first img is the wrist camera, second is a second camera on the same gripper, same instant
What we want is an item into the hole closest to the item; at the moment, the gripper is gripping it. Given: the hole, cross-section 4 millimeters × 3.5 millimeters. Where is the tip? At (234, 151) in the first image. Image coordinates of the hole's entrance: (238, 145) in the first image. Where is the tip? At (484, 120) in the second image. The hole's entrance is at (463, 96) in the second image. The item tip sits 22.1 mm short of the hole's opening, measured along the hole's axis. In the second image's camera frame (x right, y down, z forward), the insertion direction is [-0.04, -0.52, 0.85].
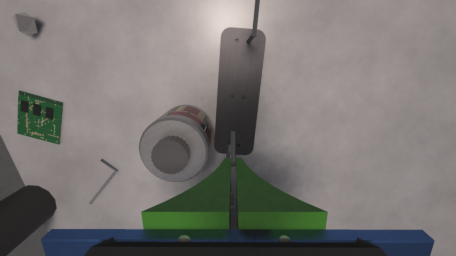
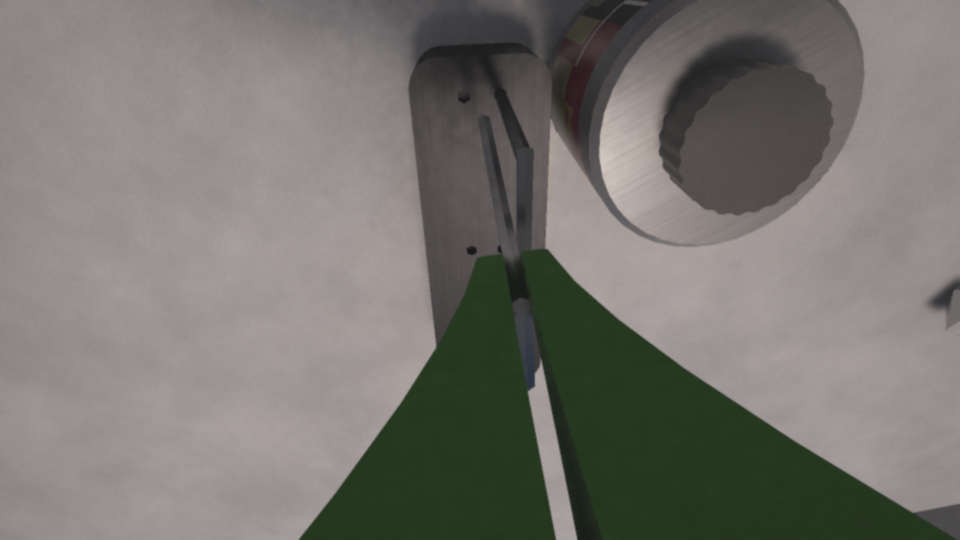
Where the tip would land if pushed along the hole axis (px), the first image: (234, 143)
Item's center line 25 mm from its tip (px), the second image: (495, 176)
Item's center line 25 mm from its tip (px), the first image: (233, 155)
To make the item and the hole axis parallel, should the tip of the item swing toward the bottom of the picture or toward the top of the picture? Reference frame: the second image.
Down
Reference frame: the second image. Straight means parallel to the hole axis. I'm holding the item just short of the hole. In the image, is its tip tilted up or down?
Up
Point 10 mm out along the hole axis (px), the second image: (464, 103)
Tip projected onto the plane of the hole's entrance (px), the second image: (480, 101)
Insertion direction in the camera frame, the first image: [0.02, -0.28, 0.96]
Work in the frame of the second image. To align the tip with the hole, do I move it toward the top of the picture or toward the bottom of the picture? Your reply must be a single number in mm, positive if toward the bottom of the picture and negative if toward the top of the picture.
-1.5
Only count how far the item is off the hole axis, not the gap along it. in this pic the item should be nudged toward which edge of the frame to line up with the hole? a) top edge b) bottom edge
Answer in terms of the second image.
a
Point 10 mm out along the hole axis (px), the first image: (238, 148)
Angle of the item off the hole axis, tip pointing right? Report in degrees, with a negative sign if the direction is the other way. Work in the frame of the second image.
-3
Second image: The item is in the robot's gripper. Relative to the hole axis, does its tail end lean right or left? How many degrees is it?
3° right
